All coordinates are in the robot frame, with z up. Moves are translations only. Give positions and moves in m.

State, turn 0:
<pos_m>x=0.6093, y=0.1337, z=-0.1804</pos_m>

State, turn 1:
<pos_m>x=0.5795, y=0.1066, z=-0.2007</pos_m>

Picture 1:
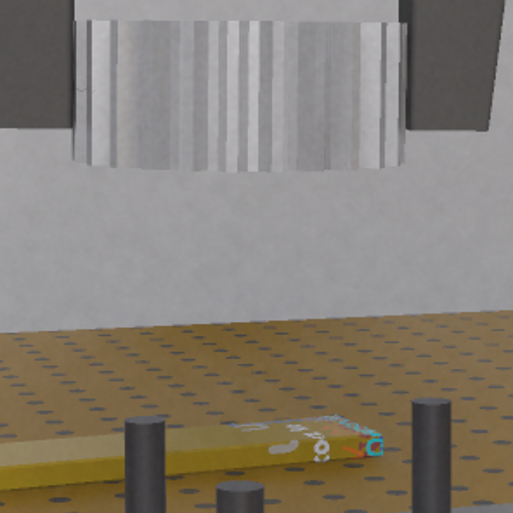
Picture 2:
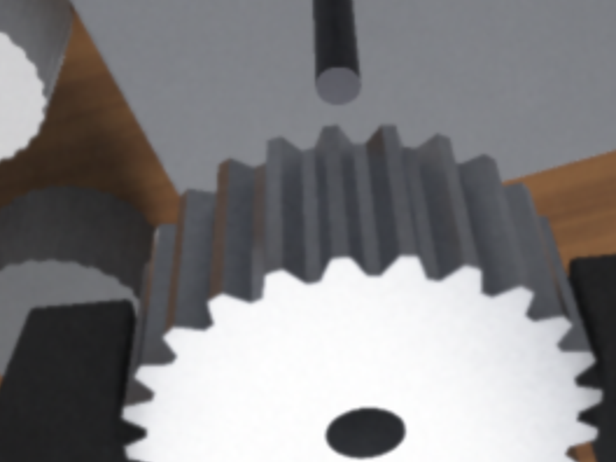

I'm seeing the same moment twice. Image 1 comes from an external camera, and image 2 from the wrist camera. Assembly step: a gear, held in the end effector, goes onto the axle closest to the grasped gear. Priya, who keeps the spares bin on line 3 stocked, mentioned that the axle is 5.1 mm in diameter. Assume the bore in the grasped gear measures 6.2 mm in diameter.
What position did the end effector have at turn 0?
x=0.6093, y=0.1337, z=-0.1804
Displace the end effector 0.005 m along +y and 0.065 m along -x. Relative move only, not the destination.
x=-0.0650, y=0.0050, z=0.0000
